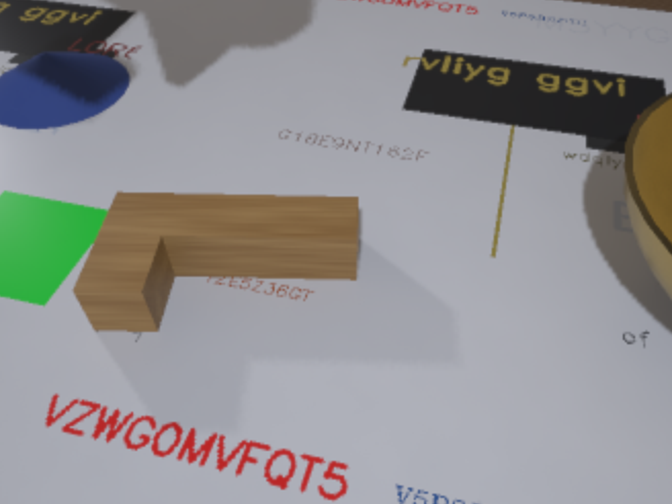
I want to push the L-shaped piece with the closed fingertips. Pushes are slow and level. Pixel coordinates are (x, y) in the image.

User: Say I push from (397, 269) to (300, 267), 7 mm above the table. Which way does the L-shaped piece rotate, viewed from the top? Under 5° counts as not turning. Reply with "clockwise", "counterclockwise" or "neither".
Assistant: neither
